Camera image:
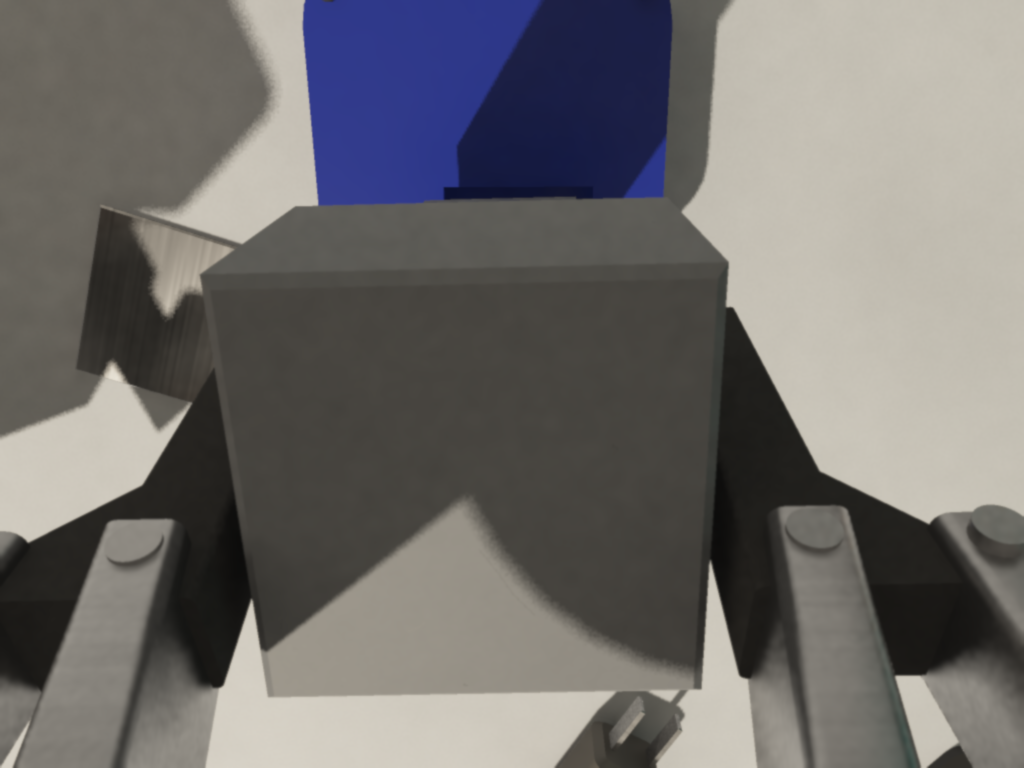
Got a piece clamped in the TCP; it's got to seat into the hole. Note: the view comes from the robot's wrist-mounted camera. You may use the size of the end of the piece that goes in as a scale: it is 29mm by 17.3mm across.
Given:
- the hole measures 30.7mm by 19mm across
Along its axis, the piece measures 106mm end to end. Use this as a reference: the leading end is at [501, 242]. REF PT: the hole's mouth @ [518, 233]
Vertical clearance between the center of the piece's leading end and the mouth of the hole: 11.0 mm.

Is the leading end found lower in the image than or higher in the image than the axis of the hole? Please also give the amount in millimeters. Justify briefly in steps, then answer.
Leading end at [501, 242], hole at [518, 233]
Gap along the axis ≈ 11.0 mm
Pushed straight in, it lands at [502, 231]
Its miss has a component of 1.8 px toward the top of the picture
Scale that way ≈ 4.77 px/mm
Offset = 1.8 / 4.77 = 0.4 mm
Answer: 0.4 mm higher
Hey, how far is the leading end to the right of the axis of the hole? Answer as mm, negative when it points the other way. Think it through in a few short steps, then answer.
Leading end at [501, 242], hole at [518, 233]
Gap along the axis ≈ 11.0 mm
Pushed straight in, it lands at [502, 231]
Its miss has a component of 15.9 px left
Scale that way ≈ 4.79 px/mm
Offset = 15.9 / 4.79 = 3.3 mm
Answer: -3.3
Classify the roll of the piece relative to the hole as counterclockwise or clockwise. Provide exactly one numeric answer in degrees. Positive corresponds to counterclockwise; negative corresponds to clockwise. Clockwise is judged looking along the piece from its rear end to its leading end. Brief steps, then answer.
Across its leading end, its midline runs from [431, 244] to [571, 240]
Matched to the hole, that would run from [431, 242] to [571, 242]
So it's rolled about 1° counterclockwise
Answer: 1
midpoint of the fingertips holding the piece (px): [489, 353]
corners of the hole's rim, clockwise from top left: [443, 187], [593, 186], [590, 277], [446, 277]
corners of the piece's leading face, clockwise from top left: [428, 203], [571, 199], [571, 280], [433, 283]
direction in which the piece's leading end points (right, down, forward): [0.00, -0.36, 0.93]
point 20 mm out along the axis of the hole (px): [518, 254]
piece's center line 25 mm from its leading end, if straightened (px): [498, 273]
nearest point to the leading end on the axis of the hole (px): [518, 244]
